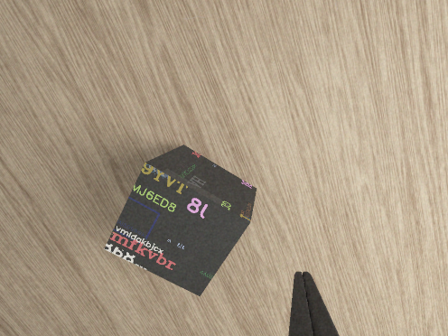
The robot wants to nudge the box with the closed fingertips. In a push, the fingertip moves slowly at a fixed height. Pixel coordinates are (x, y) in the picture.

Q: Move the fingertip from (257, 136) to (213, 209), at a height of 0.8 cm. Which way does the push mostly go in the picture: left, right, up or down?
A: down

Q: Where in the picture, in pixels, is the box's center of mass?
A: (191, 214)

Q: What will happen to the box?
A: It slides, and turns clockwise by about 25° (seen from above).
